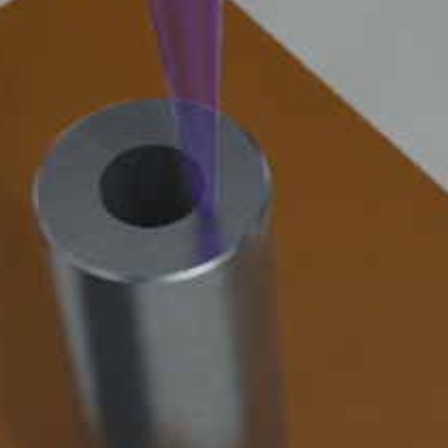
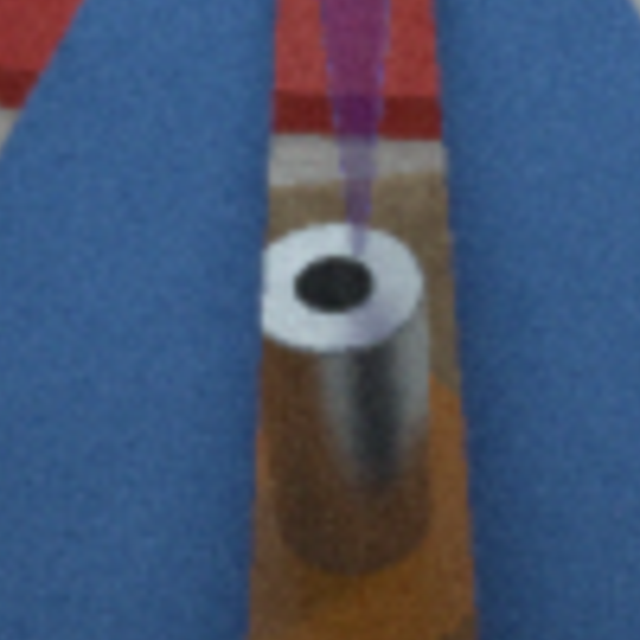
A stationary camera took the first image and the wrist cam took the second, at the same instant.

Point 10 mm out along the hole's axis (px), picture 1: (141, 101)
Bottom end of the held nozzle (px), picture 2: (358, 252)
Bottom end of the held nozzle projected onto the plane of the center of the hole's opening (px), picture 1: (206, 211)

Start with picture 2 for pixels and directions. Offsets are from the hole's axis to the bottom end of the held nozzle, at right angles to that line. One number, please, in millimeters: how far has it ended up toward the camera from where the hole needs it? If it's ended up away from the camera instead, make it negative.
-4.2 mm

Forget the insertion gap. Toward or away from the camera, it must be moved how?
Toward the camera
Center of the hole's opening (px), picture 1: (151, 186)
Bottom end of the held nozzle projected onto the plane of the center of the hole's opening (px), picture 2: (358, 253)
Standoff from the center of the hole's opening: 0.2 mm
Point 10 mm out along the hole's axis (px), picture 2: (328, 220)

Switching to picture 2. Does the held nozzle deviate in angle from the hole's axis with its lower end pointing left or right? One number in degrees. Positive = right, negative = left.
-2

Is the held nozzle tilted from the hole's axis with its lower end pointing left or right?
Left
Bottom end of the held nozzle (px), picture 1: (206, 210)

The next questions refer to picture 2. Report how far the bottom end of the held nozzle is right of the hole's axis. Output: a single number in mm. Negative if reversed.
+2.7
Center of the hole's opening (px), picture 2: (334, 284)

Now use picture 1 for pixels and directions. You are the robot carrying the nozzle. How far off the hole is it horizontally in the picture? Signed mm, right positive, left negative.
+3.9 mm

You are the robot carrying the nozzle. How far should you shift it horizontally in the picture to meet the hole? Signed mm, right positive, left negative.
-3.9 mm
